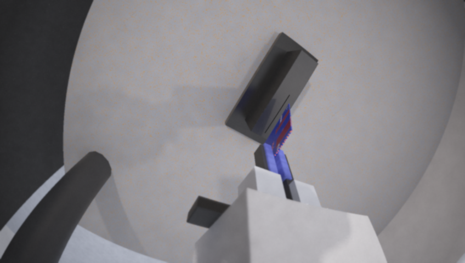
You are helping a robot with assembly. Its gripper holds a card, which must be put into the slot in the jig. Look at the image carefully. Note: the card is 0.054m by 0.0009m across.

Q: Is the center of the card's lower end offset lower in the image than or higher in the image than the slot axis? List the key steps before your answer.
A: Tip at (276, 123), slot at (277, 114)
Gap along the axis ≈ 13.0 mm
Pushed straight in, it lands at (273, 120)
Its miss has a component of 6.4 px down in the image
Scale that way ≈ 0.81 px/mm
Offset = 6.4 / 0.81 = 7.9 mm
=> lower

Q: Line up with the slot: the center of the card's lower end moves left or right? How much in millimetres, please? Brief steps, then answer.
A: Tip at (276, 123), slot at (277, 114)
Gap along the axis ≈ 13.0 mm
Pushed straight in, it lands at (273, 120)
Its miss has a component of 3.5 px left
Scale that way ≈ 0.8 px/mm
Offset = 3.5 / 0.8 = 4.4 mm
=> 4.4 mm right

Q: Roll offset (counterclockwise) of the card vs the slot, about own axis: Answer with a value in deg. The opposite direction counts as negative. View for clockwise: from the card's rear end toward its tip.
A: 5

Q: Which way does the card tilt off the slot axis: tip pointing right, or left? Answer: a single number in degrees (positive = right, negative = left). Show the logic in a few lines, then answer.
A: Tip at (276, 123)
50 mm back along its center line: (273, 141)
If it were straight, that would be at (294, 142)
The difference has a component of 19.2 px left
At about 1.06 px/mm, that's 19.2 / 1.06 = 18.1 mm
Its rear end leans asin(18.1 / 50) = 21° that way, so its tip points right
=> 21
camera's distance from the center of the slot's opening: 21.6 cm
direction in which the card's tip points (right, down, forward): [0.28, -0.34, 0.90]
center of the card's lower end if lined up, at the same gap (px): (281, 117)
